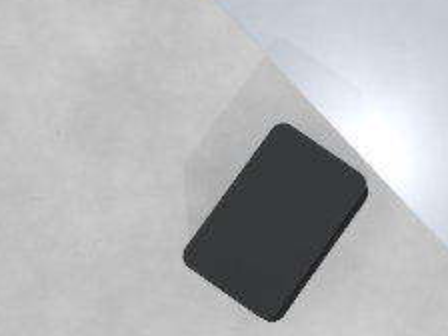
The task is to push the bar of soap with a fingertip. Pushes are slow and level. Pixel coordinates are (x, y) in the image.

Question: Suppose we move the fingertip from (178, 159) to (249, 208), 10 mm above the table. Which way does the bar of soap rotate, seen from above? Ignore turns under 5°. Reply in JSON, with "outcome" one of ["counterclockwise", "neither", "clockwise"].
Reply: {"outcome": "neither"}
